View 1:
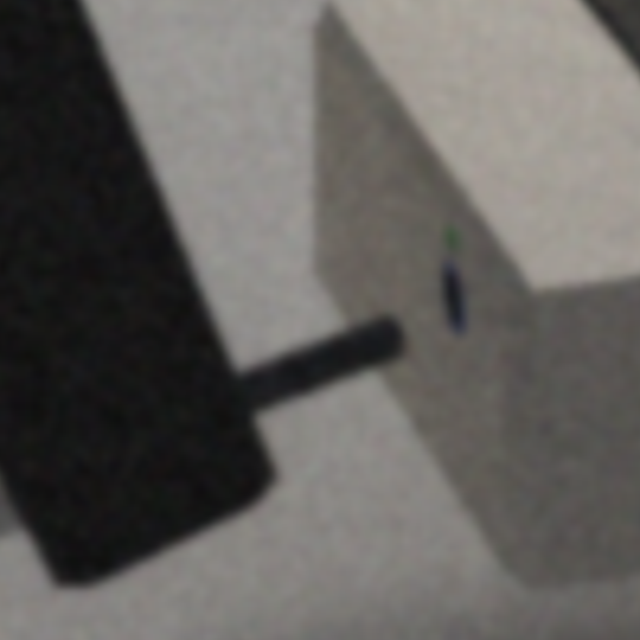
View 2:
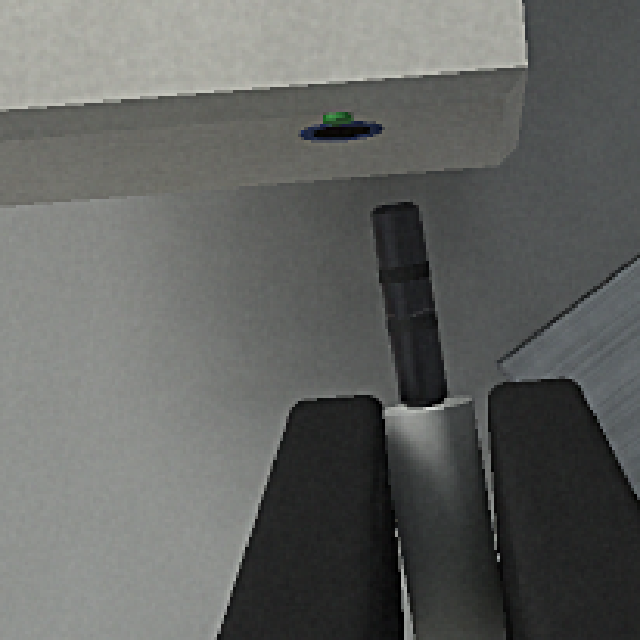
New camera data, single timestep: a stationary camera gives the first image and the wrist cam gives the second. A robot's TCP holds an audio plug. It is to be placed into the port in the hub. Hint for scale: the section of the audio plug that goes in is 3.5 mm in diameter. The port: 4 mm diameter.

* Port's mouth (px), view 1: [453, 297]
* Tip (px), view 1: [400, 333]
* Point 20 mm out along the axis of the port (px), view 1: [189, 336]
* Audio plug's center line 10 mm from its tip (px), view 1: [273, 382]
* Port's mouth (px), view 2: [341, 131]
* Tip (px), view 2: [393, 203]
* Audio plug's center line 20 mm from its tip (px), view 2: [438, 489]
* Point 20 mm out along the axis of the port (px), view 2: [366, 424]
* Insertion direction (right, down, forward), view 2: [-0.08, -1.00, -0.03]
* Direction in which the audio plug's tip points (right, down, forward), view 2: [-0.15, -0.96, -0.23]
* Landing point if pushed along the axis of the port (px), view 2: [387, 129]
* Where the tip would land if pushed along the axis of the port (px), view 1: [467, 322]
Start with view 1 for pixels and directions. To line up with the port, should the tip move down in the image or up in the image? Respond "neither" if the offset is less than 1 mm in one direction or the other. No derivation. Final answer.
Up
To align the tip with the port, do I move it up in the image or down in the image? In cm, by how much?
Up, 0.20 cm
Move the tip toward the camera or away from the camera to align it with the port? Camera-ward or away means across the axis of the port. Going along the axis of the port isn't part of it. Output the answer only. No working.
Away
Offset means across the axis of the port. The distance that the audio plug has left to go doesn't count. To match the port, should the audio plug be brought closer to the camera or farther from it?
Farther
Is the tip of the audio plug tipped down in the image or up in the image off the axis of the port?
Up
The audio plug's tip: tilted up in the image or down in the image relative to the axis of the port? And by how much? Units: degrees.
Up, 12.4°
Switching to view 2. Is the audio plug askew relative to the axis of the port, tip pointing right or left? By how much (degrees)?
Left, 4.4°
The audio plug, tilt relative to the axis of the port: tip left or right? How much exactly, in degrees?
Left, 4.4°
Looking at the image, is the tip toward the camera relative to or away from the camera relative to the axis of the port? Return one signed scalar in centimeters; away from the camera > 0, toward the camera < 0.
+0.04
